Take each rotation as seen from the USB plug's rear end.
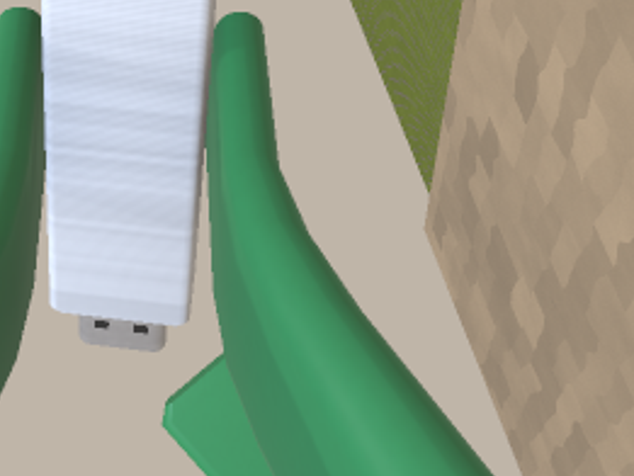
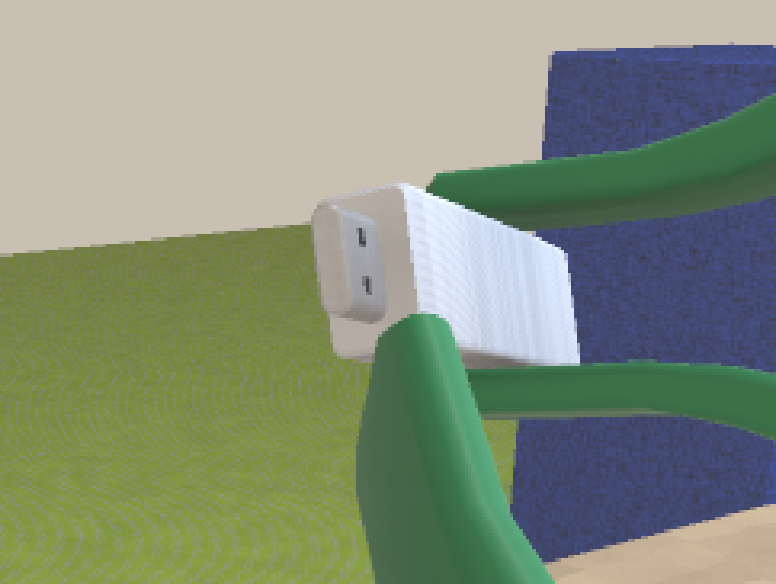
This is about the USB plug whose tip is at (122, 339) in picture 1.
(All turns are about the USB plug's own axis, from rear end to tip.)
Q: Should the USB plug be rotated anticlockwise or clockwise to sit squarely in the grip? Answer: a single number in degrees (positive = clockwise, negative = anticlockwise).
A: -6
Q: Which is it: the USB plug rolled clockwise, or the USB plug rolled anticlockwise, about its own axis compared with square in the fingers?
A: Clockwise
